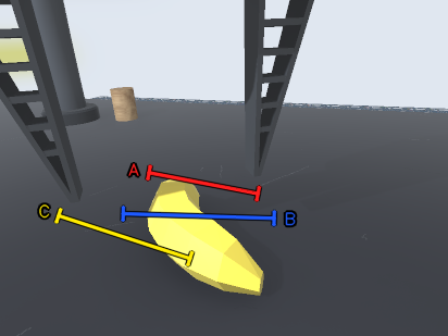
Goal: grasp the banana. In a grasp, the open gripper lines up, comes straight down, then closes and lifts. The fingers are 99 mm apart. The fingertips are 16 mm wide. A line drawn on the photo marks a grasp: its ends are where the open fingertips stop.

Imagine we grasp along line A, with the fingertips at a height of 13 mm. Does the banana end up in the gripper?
No
